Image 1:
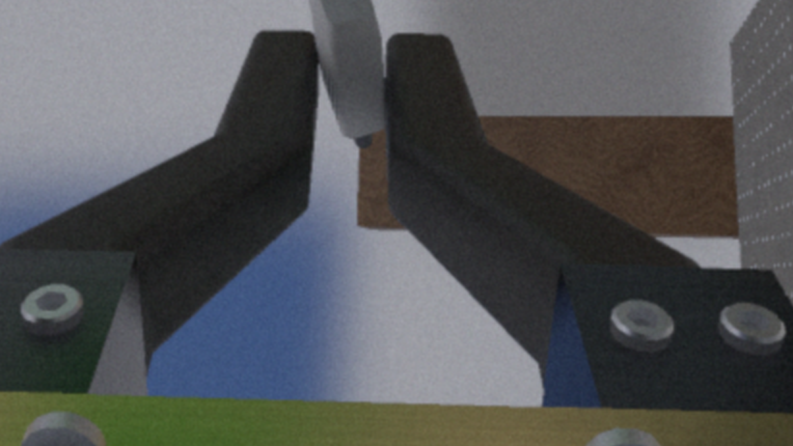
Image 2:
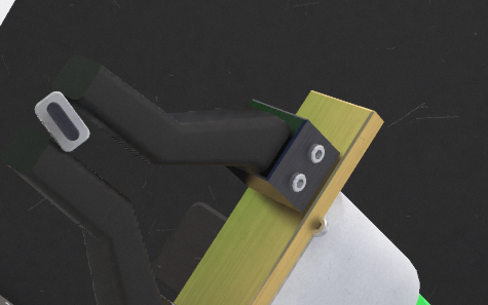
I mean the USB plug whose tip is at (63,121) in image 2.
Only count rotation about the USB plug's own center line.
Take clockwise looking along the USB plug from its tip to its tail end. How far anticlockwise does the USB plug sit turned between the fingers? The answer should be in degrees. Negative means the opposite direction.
-18.7
